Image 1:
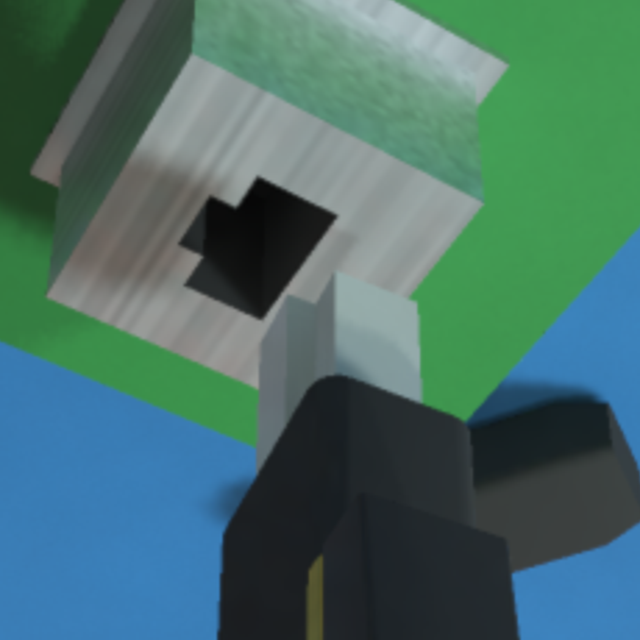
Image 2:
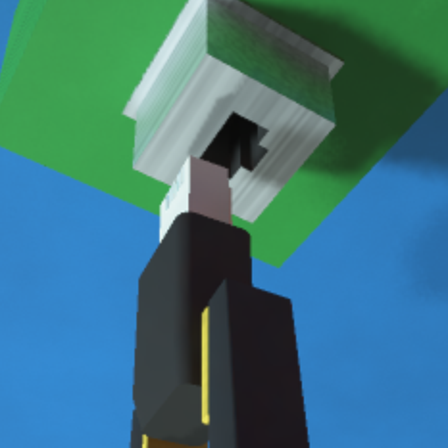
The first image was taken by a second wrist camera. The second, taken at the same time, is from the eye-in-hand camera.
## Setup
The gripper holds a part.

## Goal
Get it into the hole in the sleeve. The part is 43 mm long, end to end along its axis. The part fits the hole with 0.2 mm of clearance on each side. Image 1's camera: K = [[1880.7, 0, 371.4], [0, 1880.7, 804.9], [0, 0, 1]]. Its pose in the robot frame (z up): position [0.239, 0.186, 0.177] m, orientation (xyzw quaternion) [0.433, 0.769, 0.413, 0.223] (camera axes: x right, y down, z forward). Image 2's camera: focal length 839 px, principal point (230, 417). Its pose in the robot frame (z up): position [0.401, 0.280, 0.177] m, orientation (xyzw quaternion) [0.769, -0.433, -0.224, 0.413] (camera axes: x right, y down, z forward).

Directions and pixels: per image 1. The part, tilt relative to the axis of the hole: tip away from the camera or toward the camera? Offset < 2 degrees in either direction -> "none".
Away

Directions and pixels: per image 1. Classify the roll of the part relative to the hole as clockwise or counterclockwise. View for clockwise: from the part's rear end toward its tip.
Counterclockwise

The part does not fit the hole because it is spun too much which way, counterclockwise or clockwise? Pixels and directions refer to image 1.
counterclockwise
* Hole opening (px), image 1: (259, 251)
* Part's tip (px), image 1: (342, 342)
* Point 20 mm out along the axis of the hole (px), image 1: (254, 438)
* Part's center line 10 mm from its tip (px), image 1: (342, 434)
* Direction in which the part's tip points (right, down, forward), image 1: [-0.01, -0.80, 0.60]
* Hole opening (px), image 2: (231, 146)
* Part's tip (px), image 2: (193, 186)
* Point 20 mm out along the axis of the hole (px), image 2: (233, 230)
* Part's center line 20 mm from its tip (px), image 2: (192, 282)
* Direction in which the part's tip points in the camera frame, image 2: [-0.02, -0.86, 0.51]
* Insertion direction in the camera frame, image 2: [-0.01, -0.83, 0.56]
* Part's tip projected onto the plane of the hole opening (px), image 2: (194, 146)
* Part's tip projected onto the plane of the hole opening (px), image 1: (341, 252)

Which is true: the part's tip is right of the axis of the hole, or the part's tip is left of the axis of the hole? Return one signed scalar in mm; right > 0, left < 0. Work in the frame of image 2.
-6.2

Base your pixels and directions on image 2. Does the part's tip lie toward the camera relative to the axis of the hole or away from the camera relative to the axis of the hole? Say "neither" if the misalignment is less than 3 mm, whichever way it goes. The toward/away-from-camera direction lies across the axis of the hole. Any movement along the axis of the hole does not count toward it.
neither
